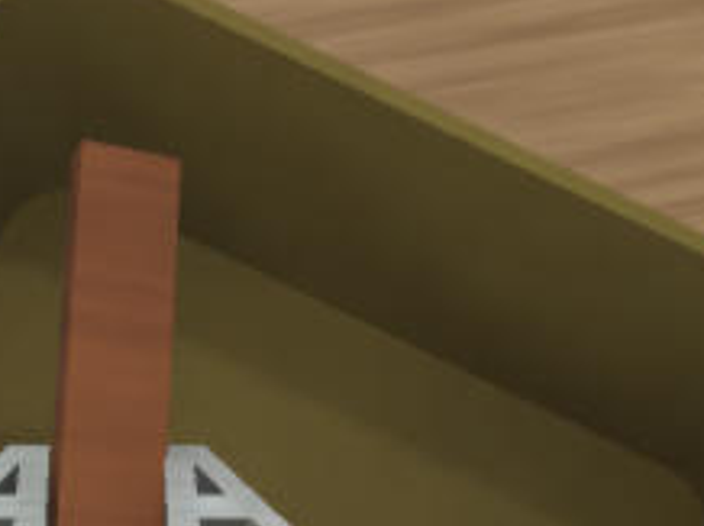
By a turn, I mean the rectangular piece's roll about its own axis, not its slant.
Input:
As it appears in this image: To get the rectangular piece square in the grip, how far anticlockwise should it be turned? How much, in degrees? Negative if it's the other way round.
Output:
17
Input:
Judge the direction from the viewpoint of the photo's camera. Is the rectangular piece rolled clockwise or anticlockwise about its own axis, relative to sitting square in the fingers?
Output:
clockwise
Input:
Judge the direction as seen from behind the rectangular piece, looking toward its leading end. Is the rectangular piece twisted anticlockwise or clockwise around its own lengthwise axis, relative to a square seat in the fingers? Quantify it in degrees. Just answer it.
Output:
clockwise, 17°
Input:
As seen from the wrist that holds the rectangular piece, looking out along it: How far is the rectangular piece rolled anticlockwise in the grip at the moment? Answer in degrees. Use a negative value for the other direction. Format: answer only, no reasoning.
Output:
-17
